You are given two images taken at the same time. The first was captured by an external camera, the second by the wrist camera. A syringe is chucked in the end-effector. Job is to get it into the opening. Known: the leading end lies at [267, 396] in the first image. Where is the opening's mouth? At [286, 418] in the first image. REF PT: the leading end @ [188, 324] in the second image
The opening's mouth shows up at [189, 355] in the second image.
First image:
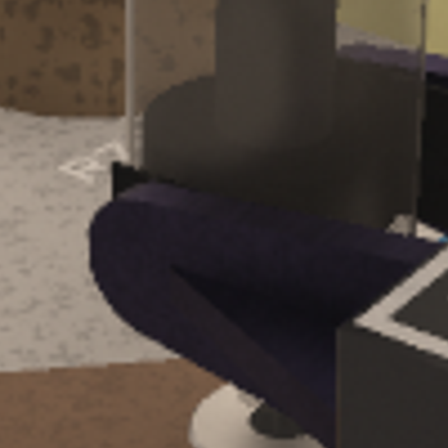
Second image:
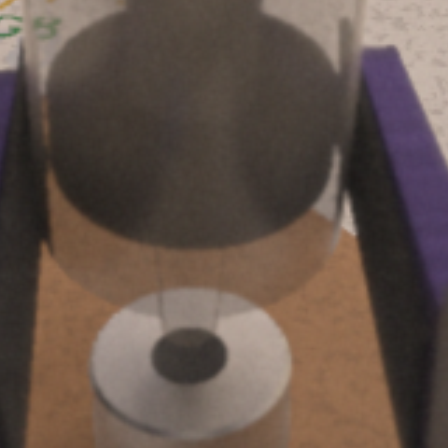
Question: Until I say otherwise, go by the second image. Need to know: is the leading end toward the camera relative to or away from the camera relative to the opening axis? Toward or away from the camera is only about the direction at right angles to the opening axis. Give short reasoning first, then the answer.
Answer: The second image: leading end at [188, 324], opening at [189, 355]
The first image: leading end at [267, 396], opening at [286, 418]
Let g be the gap along the axis, d the offset away from the second image's camera, and s the offset to the right in the second image
s ≈ 0.0 mm
In the second image it looks 2.3 mm out along the axis: 0.7 g + 0.72 d = 2.3
In the first image it looks -1.4 mm across the axis (right is positive): -0.79 d + 0.62 s = -1.4
Solving: g = 1.5 mm, d = 1.8 mm
Final answer: away

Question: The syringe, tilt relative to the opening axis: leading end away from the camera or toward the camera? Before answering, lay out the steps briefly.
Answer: Leading end at [188, 324]
20 mm back along its center line: [191, 129]
If it were straight, that would be at [181, 117]
The difference has a component of 11.6 px toward the camera
At about 8.24 px/mm, that's 11.6 / 8.24 = 1.4 mm
Its upper end leans asin(1.4 / 20) = 4° that way, so its leading end points away from the camera
Final answer: away
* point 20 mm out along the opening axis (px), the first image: [272, 195]
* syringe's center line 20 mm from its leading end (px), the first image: [272, 173]
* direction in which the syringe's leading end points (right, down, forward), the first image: [-0.01, 0.84, 0.54]
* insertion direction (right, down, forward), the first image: [0.07, 0.85, 0.53]
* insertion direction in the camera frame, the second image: [0.02, 0.86, 0.51]
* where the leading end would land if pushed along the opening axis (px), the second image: [189, 337]
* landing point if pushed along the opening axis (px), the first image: [268, 412]
